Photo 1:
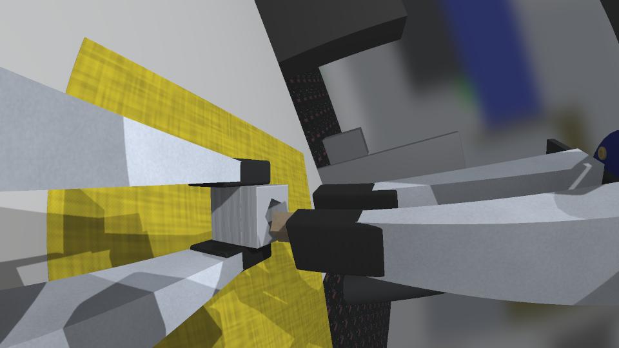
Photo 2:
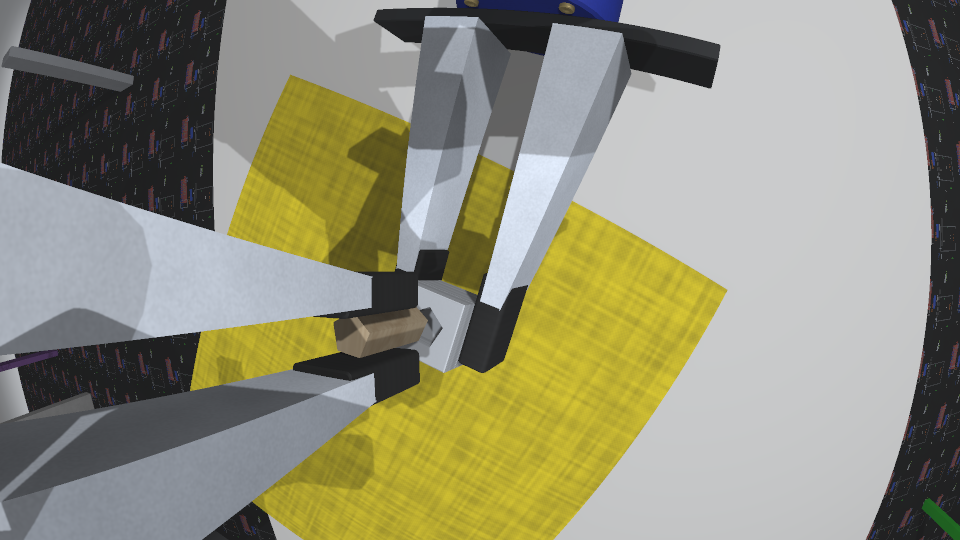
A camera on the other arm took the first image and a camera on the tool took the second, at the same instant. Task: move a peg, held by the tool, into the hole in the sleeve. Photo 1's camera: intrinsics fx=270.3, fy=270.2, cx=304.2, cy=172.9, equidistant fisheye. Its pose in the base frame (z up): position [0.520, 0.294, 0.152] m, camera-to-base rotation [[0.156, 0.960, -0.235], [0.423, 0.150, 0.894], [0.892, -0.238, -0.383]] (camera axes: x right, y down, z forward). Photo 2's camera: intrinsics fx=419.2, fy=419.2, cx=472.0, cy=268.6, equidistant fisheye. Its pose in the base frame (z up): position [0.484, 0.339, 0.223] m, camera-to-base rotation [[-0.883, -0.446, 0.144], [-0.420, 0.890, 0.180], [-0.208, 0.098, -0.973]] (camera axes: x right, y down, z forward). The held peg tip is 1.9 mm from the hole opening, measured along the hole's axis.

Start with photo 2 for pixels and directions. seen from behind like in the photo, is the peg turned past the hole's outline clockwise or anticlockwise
anticlockwise
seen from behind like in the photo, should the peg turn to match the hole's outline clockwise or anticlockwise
clockwise
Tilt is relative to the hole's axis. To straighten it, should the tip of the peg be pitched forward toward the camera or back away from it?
The tip should be pitched forward toward the camera.
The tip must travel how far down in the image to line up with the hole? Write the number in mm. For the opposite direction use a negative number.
+2.2
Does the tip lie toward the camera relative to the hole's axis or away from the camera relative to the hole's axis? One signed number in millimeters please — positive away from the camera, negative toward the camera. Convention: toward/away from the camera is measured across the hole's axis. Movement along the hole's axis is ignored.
+3.7
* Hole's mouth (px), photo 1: (274, 214)
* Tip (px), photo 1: (278, 225)
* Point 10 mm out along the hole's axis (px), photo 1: (297, 216)
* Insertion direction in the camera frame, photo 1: [-0.90, 0.00, 0.43]
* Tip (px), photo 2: (410, 322)
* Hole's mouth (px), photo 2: (424, 326)
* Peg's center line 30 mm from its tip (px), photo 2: (352, 334)
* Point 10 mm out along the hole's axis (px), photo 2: (407, 330)
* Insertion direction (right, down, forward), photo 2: [0.41, 0.01, 0.91]
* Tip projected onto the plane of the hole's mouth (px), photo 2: (413, 321)
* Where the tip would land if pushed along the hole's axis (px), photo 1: (274, 224)
